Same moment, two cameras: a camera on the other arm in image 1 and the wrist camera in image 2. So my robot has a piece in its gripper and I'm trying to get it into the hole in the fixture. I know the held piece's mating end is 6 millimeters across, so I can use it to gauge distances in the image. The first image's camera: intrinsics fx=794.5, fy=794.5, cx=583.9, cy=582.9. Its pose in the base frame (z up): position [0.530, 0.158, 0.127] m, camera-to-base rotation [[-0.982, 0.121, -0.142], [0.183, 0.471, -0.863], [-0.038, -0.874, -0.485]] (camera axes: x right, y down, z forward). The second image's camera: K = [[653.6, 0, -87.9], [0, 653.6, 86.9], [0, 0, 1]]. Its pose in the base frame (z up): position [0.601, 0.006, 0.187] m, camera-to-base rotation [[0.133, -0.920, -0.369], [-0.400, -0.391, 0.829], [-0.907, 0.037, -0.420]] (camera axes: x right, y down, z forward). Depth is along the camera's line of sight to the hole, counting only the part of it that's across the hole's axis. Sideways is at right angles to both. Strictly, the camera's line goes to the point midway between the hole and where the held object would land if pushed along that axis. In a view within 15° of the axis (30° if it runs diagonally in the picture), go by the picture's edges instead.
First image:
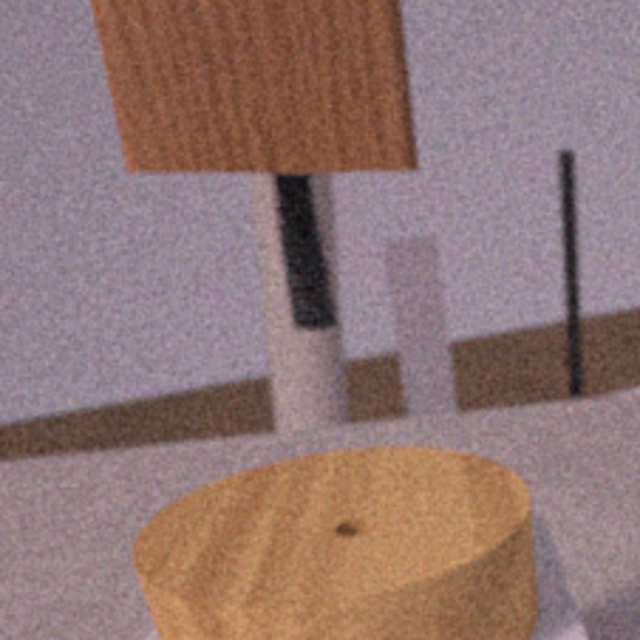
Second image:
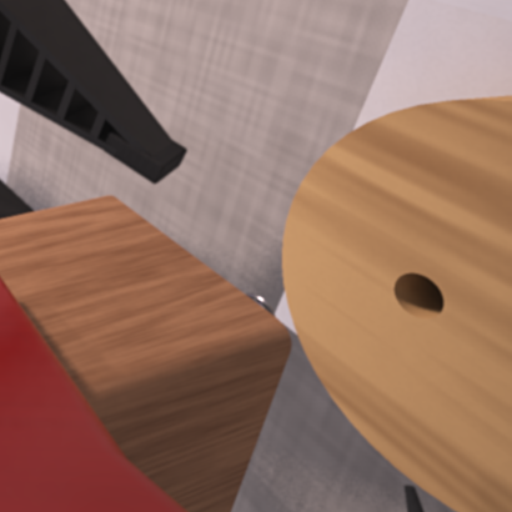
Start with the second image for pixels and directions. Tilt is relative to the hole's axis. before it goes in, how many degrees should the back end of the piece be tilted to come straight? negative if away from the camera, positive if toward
+2°
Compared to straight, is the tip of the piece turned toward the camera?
Yes
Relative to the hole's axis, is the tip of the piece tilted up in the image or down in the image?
up
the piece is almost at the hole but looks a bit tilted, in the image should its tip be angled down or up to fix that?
its tip should be angled down.
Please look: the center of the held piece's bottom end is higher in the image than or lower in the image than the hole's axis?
higher
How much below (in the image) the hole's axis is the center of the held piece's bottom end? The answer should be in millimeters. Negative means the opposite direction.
-3.1
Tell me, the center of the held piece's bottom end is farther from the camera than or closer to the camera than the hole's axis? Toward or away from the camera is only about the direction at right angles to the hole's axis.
farther
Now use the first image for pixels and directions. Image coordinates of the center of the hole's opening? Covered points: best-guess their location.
x=356, y=527
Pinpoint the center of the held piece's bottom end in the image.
x=315, y=327
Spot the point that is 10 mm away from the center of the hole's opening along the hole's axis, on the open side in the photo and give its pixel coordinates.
x=344, y=464
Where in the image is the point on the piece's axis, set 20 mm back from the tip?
x=287, y=149
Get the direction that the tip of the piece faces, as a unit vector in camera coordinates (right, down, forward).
[0.00, 0.88, 0.47]
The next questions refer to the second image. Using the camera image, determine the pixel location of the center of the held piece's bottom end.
x=258, y=315
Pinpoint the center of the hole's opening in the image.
x=418, y=295
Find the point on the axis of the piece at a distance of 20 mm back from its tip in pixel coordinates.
x=145, y=351
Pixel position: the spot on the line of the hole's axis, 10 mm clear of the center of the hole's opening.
x=377, y=307
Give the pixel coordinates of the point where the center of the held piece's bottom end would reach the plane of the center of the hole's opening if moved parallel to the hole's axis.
x=390, y=280
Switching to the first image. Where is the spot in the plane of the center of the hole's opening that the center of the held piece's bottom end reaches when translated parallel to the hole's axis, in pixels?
x=356, y=538
